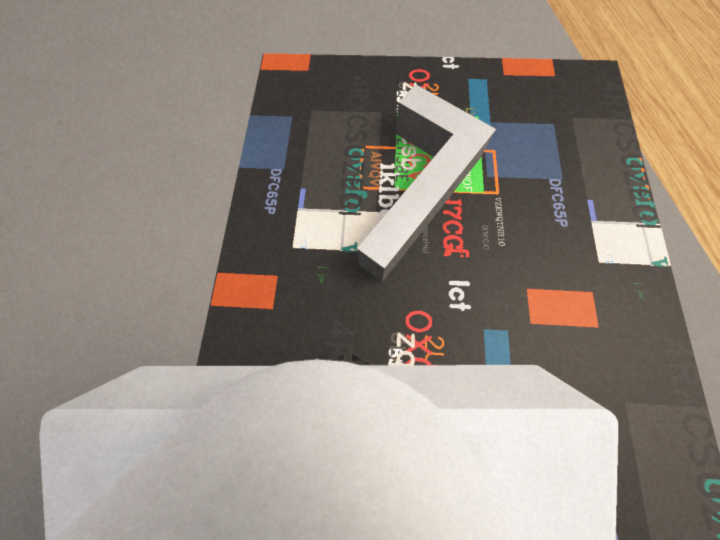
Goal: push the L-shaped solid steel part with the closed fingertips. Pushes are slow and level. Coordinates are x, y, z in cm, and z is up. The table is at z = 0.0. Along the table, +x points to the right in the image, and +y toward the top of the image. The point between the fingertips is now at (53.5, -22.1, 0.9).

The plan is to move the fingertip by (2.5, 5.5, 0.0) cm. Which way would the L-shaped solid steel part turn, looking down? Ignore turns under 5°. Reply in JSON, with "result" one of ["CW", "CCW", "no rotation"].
{"result": "no rotation"}

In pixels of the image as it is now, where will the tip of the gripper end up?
(393, 259)

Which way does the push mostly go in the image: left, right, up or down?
up

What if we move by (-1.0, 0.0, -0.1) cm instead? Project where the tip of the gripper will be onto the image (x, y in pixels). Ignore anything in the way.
(330, 359)
